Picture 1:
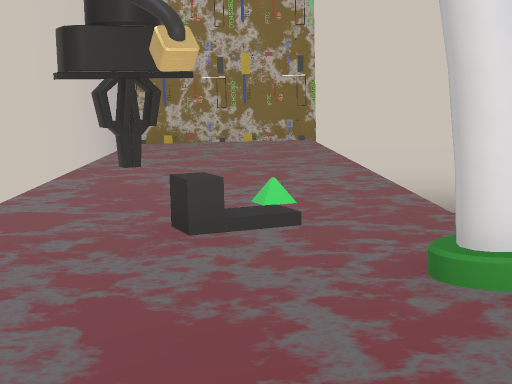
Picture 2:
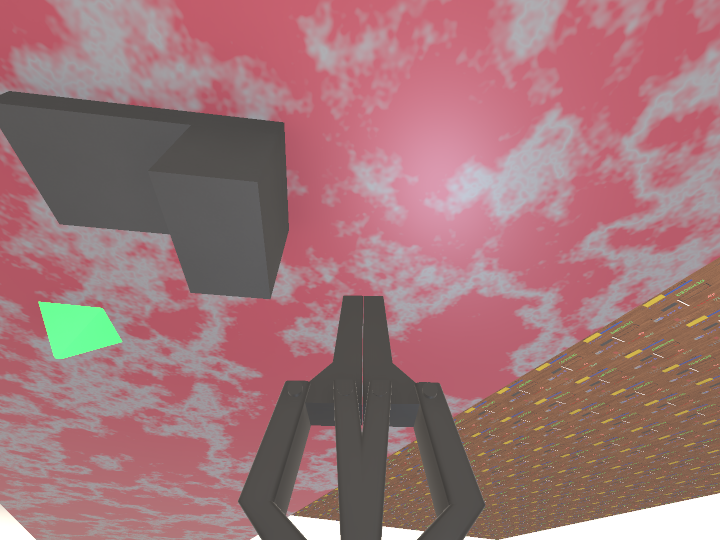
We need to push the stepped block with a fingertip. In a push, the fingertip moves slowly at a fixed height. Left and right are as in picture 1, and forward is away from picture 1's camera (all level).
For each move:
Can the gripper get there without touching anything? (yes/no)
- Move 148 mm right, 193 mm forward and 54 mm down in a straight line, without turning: no
